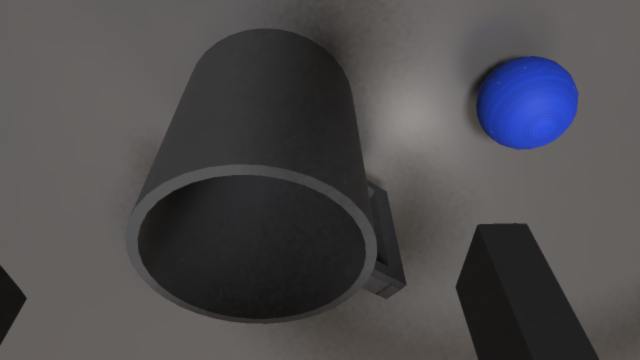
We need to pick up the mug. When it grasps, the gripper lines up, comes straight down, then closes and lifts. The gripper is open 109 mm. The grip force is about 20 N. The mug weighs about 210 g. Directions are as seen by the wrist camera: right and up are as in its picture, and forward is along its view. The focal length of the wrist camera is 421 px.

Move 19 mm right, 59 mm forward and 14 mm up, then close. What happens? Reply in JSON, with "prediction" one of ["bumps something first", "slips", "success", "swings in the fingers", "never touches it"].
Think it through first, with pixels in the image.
Open fingertips: [173, 196] and [460, 190]
Their height above the table: 56 mm
Way in: a finger hits the mug at [131, 264].
Answer: {"prediction": "bumps something first"}
